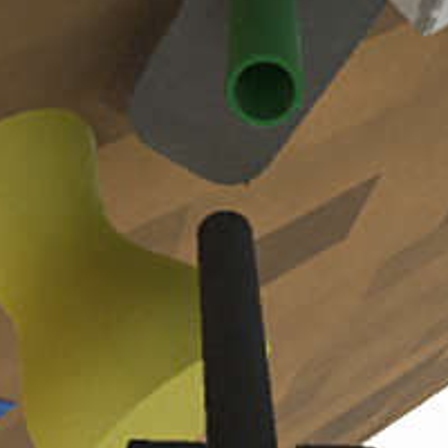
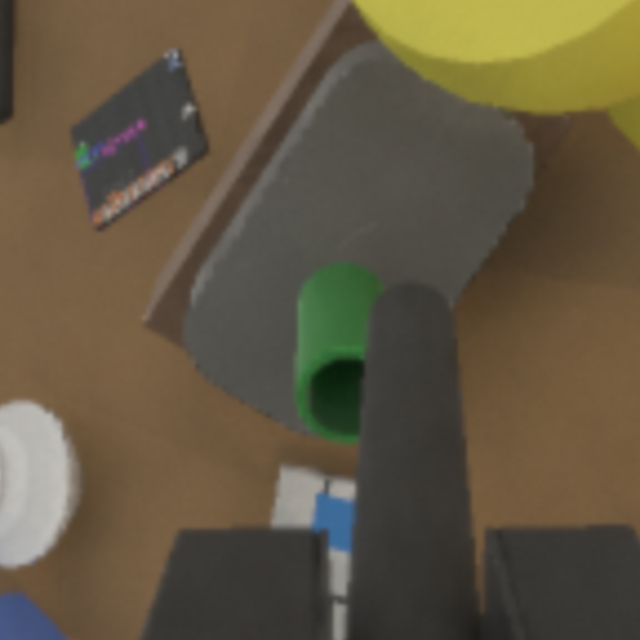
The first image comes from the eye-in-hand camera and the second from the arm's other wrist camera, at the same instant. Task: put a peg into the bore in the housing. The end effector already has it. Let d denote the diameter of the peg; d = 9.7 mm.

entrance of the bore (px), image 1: [264, 91]
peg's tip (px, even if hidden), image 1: [224, 231]
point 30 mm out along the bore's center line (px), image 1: [265, 183]
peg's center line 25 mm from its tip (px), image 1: [231, 321]
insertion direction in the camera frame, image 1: [0.01, -0.71, 0.70]
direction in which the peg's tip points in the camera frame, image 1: [-0.05, -0.70, 0.71]
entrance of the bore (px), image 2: [348, 396]
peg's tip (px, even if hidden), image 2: [411, 320]
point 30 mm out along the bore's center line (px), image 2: [354, 516]
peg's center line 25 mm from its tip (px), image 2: [411, 421]
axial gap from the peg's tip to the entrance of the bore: 17.2 mm
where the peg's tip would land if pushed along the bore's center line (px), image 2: [401, 269]
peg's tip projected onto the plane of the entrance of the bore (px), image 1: [226, 179]
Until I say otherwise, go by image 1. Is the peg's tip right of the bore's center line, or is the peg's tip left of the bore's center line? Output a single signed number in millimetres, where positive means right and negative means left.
-6.6
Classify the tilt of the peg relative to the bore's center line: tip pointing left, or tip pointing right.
left
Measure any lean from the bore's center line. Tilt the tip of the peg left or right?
Right
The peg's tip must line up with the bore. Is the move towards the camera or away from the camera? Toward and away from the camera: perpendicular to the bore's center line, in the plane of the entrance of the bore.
towards
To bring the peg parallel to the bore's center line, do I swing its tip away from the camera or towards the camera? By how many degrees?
0°
